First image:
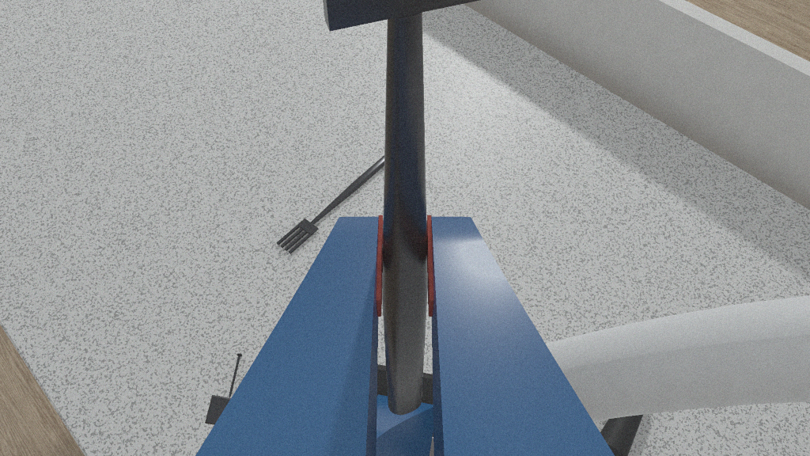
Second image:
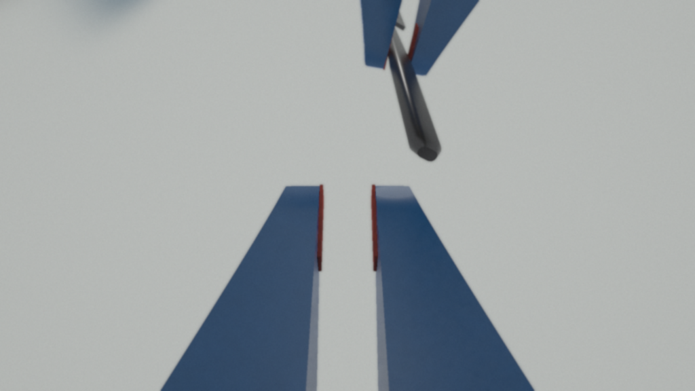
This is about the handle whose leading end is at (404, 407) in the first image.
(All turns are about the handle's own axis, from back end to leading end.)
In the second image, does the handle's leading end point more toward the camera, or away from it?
Toward
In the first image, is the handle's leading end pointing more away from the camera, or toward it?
Away
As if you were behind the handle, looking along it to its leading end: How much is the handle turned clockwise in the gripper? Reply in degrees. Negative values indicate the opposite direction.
-19
